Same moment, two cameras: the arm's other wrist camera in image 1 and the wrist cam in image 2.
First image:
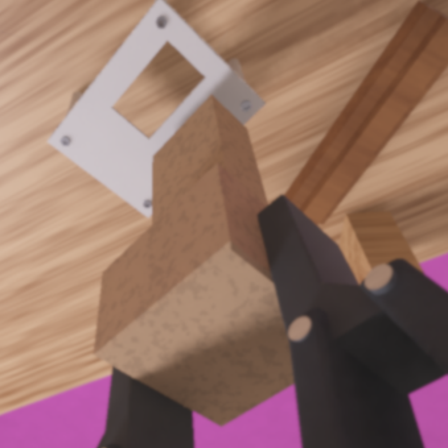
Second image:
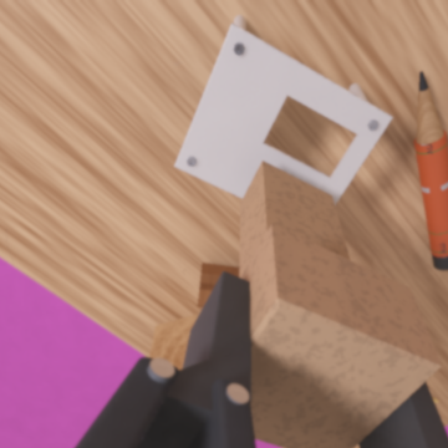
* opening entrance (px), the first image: x=157, y=93
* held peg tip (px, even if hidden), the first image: x=198, y=141
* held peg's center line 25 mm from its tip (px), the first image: x=202, y=173
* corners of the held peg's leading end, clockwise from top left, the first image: x=211, y=97, x=242, y=127, x=187, y=180, x=156, y=154
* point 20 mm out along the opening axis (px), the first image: x=157, y=114
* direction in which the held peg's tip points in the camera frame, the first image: [0.01, -0.70, 0.71]
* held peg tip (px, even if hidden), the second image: x=285, y=197
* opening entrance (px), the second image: x=310, y=139
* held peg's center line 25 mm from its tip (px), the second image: x=289, y=228
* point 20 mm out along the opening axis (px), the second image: x=315, y=159
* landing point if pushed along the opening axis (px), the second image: x=284, y=185
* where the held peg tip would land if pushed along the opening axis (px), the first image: x=196, y=128

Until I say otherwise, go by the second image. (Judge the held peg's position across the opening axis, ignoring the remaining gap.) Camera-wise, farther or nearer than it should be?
Farther

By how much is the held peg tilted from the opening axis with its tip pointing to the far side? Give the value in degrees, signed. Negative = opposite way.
0
